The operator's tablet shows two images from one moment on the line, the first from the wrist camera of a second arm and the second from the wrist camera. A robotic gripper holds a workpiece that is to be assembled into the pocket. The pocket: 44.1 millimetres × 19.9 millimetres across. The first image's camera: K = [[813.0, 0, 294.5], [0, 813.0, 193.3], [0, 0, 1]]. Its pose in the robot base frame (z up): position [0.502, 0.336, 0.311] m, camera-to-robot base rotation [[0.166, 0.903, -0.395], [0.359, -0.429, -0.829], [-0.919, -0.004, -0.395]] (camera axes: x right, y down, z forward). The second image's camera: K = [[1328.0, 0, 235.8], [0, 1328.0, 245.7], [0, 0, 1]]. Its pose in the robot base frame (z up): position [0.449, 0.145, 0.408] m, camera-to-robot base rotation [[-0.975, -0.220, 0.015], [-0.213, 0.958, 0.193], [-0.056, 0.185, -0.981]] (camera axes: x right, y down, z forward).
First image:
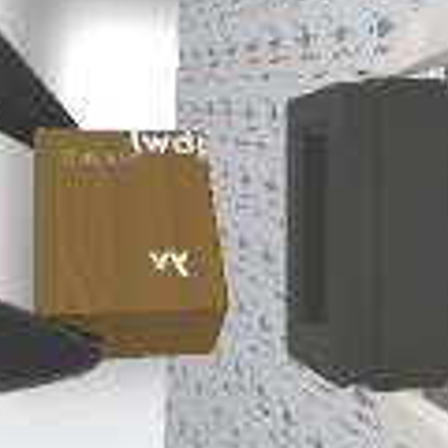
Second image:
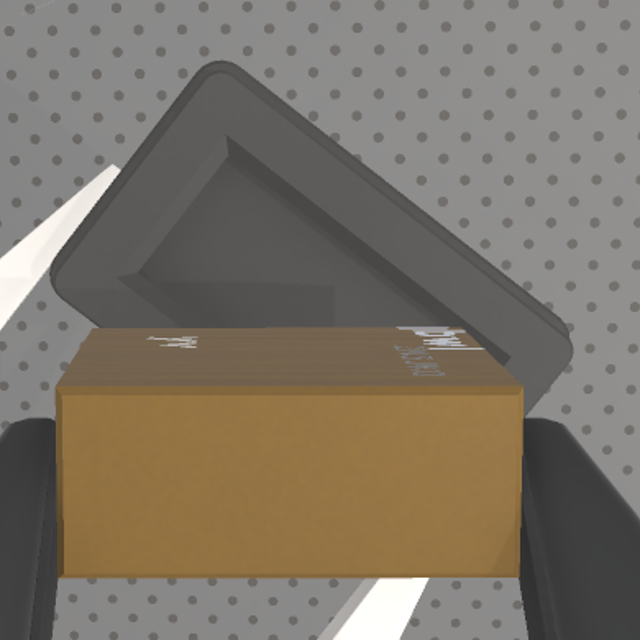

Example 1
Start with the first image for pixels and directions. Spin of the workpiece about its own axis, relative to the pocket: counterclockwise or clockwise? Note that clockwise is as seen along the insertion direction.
Counterclockwise

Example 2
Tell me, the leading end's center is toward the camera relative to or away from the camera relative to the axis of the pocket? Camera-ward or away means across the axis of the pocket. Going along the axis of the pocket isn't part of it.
Toward

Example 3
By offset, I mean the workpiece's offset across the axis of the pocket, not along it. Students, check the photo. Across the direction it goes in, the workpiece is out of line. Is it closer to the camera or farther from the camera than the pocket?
Closer

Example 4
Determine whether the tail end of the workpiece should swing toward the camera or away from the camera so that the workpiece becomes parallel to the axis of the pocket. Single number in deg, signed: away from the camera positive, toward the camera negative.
0

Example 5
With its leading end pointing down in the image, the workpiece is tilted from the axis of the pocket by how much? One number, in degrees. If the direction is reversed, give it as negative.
0
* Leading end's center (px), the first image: [208, 238]
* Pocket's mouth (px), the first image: [310, 231]
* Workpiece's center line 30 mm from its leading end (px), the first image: [53, 241]
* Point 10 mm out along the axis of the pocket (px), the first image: [266, 232]
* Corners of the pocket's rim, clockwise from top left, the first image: [296, 134], [325, 127], [325, 339], [296, 324]
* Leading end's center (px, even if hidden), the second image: [276, 403]
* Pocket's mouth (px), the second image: [314, 317]
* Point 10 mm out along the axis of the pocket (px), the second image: [318, 329]
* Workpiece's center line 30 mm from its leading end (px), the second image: [287, 474]
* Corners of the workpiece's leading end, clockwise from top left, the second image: [99, 332], [454, 332], [452, 472], [100, 472]
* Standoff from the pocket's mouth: 24.4 mm
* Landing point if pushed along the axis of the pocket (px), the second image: [271, 362]
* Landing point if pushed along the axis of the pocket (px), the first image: [323, 236]

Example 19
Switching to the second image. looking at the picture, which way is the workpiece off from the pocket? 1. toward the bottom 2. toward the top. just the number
1
